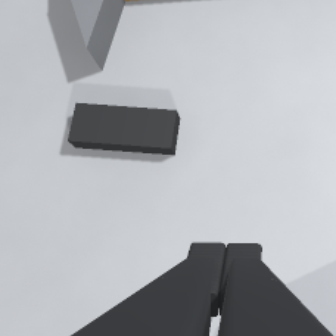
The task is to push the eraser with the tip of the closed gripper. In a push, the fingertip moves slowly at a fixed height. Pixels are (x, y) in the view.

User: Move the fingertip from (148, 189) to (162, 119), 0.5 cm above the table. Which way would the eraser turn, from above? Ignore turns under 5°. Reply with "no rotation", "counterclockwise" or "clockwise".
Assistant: counterclockwise
